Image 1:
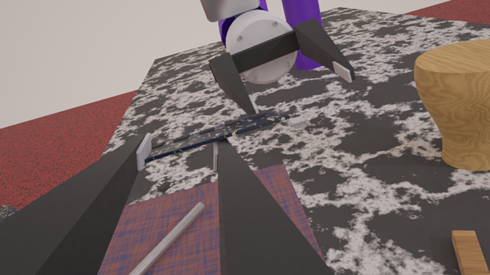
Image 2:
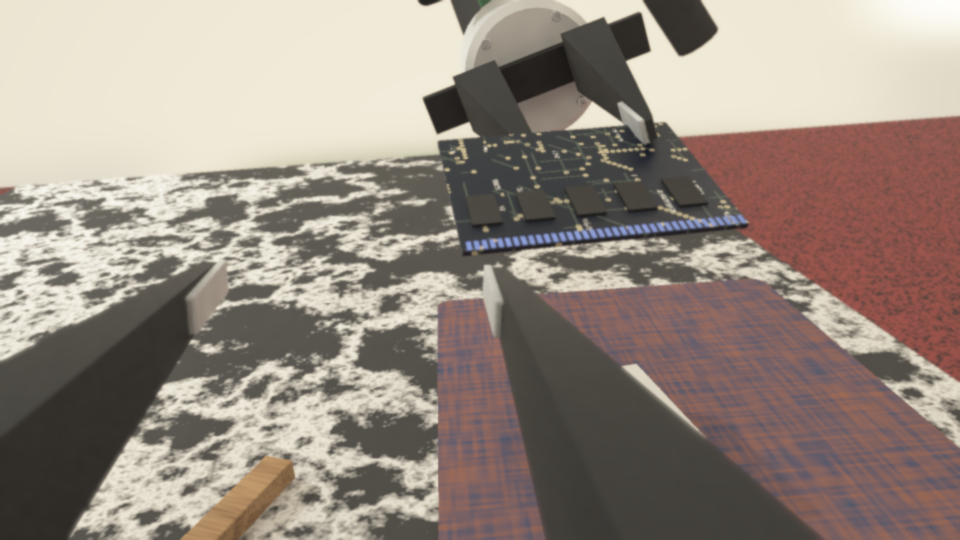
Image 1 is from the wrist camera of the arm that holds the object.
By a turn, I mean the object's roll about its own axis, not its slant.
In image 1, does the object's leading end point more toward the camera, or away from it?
Away
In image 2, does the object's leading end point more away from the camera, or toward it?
Toward
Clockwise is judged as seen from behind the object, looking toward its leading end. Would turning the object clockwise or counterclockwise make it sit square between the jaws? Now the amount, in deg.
18 degrees clockwise
